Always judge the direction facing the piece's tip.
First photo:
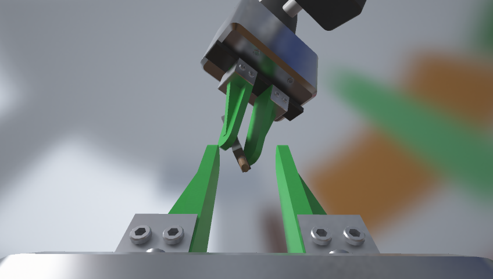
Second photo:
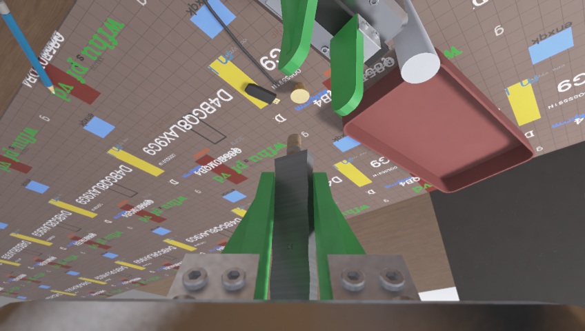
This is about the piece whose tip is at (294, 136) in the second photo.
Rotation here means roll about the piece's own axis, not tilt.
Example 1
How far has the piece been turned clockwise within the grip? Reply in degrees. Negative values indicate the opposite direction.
30.0

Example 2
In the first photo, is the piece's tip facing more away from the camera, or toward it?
Toward

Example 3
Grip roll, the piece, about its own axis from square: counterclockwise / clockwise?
Clockwise
